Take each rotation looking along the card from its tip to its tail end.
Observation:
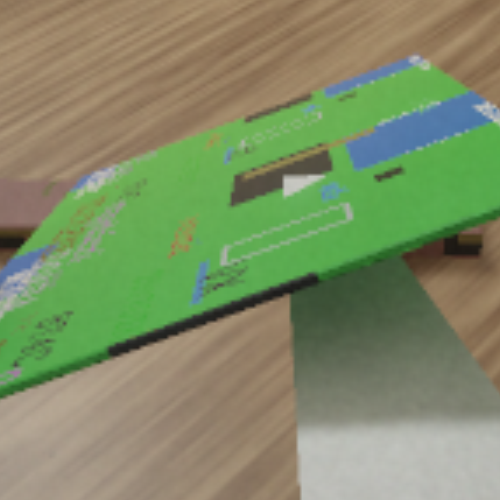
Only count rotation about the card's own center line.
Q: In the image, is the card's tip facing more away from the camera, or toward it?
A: Away

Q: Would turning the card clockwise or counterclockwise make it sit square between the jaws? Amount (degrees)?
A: Counterclockwise, 17.1 degrees

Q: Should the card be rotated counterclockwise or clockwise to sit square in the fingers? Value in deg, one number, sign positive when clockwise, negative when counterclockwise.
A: -17.1
